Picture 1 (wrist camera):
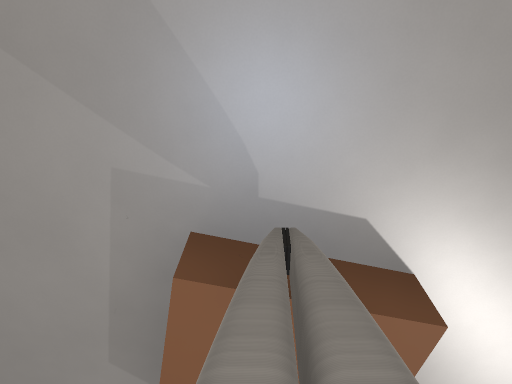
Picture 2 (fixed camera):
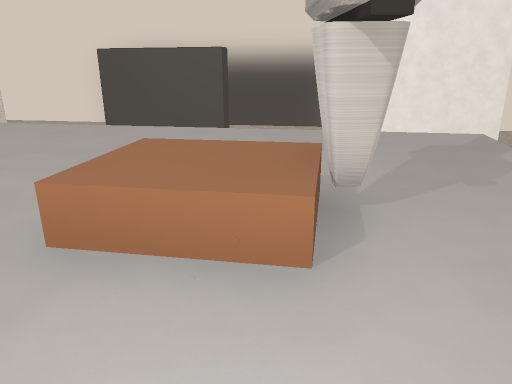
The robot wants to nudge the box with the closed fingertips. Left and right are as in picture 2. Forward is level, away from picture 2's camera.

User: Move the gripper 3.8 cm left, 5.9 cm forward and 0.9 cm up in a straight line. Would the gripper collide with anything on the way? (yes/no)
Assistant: yes
